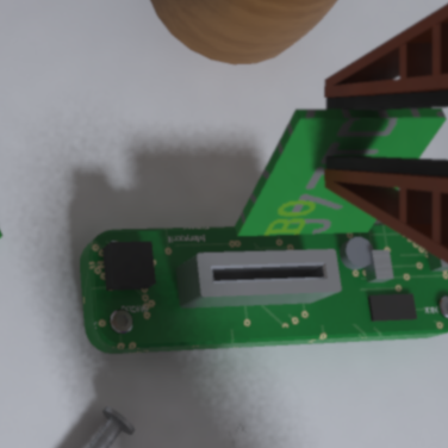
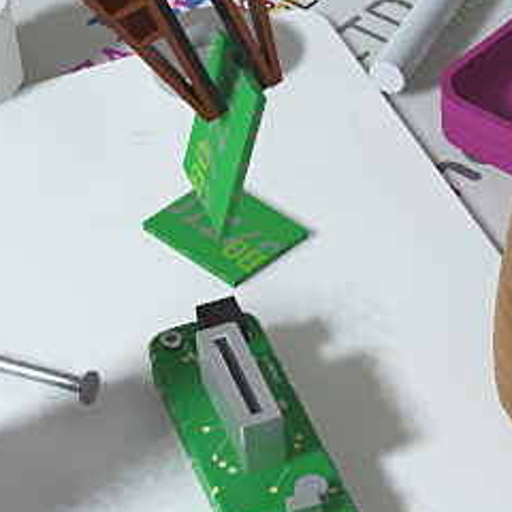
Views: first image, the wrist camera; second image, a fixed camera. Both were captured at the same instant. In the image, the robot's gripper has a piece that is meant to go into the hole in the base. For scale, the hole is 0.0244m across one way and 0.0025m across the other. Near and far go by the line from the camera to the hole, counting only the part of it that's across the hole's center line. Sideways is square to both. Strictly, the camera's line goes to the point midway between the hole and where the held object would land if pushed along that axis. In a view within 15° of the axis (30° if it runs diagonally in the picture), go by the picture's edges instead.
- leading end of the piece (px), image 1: (301, 229)
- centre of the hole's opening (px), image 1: (269, 272)
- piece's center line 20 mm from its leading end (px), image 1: (343, 160)
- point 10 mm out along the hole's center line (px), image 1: (289, 262)
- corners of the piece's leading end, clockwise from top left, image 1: (234, 226), (363, 222), (367, 232), (237, 236)
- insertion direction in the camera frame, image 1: [-0.22, 0.31, 0.92]
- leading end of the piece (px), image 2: (205, 201)
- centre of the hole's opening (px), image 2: (237, 373)
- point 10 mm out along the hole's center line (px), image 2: (233, 338)
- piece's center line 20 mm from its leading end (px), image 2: (227, 116)
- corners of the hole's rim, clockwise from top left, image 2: (213, 338), (225, 334), (262, 409), (250, 413)
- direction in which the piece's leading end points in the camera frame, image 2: [-0.27, 0.75, 0.60]
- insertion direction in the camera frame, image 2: [0.04, 0.69, 0.73]
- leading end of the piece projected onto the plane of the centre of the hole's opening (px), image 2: (223, 342)
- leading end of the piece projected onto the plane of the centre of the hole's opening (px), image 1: (223, 272)
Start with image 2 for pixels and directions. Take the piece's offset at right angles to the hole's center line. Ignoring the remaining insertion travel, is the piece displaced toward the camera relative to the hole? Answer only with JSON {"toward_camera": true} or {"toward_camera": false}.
{"toward_camera": false}
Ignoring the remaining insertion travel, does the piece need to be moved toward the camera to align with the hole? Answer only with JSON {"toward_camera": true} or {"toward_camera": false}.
{"toward_camera": true}
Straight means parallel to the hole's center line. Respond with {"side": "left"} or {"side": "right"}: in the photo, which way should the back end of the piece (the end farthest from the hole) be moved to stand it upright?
{"side": "left"}
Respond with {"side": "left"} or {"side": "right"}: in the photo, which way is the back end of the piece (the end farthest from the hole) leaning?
{"side": "right"}
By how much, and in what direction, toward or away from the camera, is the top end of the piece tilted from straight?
6° away from the camera
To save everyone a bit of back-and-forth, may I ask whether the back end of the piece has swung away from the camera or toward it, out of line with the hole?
Away
